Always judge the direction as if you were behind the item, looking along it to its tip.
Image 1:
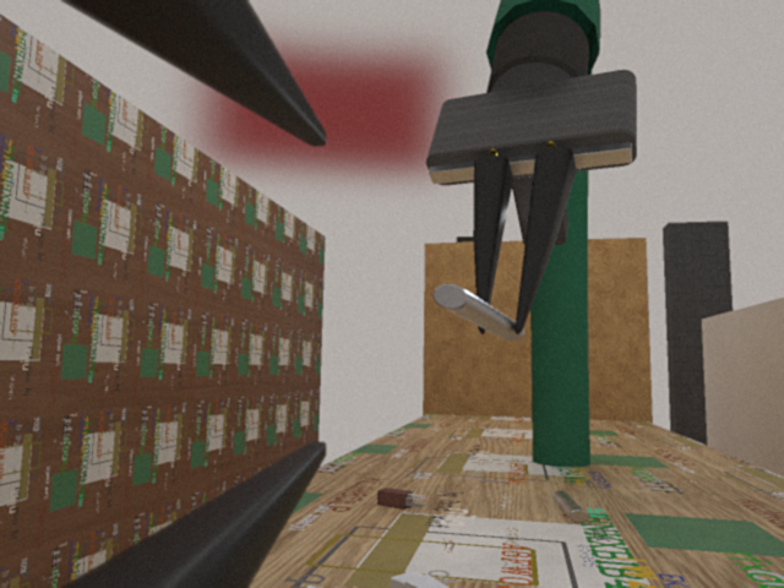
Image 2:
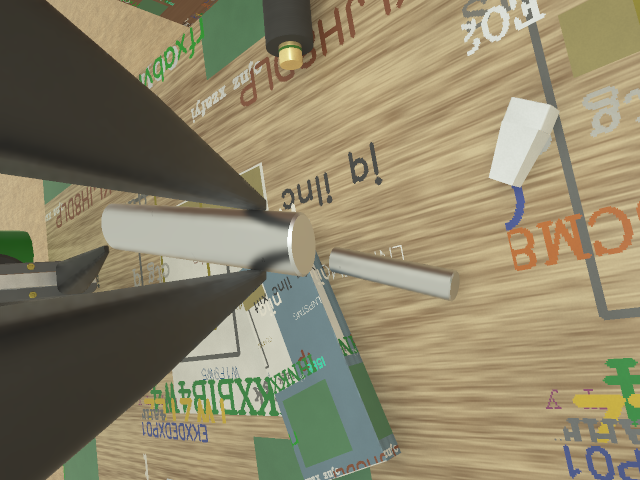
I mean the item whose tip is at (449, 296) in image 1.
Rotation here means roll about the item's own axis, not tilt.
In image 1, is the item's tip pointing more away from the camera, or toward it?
toward

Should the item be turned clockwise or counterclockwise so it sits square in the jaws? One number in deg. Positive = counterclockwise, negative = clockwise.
-15

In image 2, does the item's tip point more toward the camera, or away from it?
away
